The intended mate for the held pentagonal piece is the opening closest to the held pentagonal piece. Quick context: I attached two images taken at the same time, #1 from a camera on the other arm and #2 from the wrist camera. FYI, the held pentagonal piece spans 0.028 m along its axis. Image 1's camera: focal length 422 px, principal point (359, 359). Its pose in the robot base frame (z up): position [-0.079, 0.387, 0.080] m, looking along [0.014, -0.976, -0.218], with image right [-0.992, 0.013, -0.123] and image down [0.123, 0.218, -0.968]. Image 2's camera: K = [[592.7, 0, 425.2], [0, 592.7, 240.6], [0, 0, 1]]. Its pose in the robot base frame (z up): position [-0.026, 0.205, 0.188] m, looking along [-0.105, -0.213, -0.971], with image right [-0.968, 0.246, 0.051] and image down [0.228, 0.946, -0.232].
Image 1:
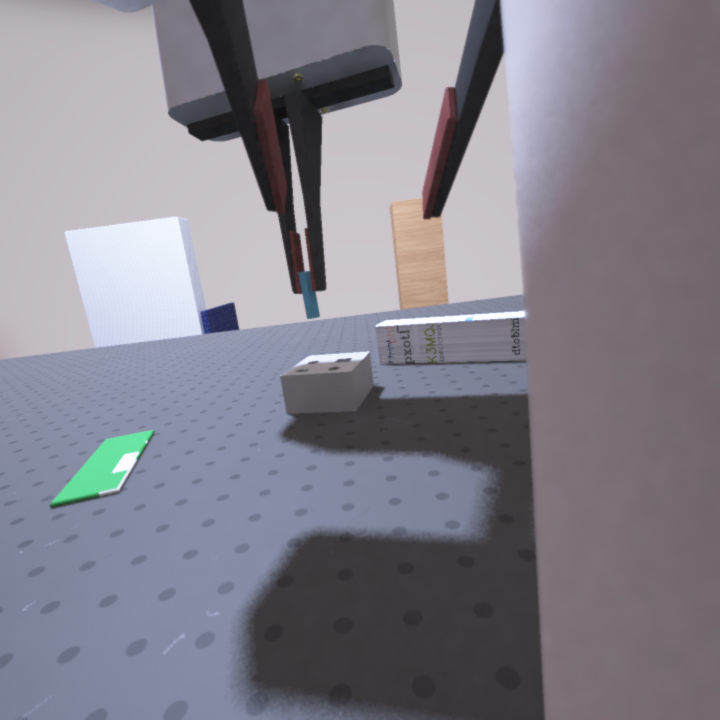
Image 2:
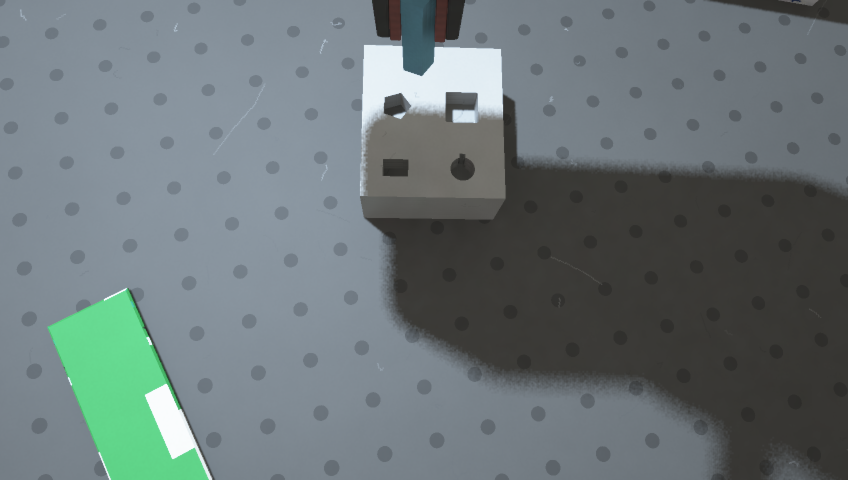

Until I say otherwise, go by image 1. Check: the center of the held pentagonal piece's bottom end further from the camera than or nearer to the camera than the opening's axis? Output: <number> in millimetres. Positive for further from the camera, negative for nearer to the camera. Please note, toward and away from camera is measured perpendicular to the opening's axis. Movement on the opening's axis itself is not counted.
-3.4
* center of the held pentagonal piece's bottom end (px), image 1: (313, 317)
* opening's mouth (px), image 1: (313, 362)
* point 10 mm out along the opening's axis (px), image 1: (311, 346)
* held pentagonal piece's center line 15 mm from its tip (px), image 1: (309, 293)
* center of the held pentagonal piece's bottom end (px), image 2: (417, 61)
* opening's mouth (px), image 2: (396, 105)
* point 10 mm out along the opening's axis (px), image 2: (396, 89)
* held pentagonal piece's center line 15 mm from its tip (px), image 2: (417, 27)
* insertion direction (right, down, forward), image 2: [-0.05, 0.23, 0.97]
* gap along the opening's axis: 28.2 mm
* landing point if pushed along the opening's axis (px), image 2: (413, 110)
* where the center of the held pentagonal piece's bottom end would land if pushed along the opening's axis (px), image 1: (320, 362)
